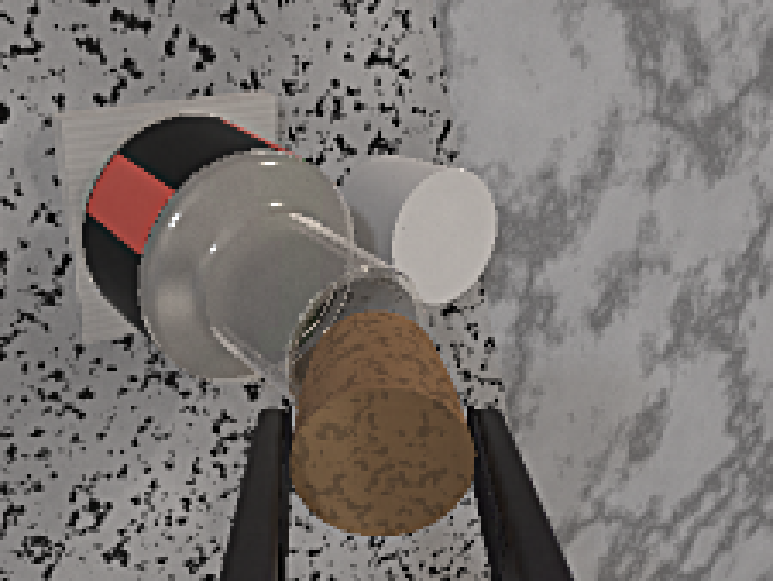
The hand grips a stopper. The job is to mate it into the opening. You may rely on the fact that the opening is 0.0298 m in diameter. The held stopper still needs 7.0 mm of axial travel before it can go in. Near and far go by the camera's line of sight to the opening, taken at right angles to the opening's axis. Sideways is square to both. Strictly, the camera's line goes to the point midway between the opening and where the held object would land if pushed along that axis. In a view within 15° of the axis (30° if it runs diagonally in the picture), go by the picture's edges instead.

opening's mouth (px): (358, 347)
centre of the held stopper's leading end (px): (374, 367)
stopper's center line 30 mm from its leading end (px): (381, 459)
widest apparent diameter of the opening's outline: 149 px
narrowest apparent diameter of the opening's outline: 105 px
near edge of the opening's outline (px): (313, 314)
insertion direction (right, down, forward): [-0.55, -0.46, 0.70]
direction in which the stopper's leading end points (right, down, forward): [0.00, -0.56, 0.83]
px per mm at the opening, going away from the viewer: 3.6
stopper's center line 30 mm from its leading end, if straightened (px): (476, 441)
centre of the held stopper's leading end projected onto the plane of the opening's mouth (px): (353, 352)
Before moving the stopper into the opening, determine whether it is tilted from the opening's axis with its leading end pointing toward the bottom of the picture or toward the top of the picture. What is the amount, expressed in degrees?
up, 22.9 degrees
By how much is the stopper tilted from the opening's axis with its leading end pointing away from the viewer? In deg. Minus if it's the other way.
25.3
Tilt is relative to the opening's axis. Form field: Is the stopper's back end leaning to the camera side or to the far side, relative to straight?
The back end leans 25.3° to the camera side.
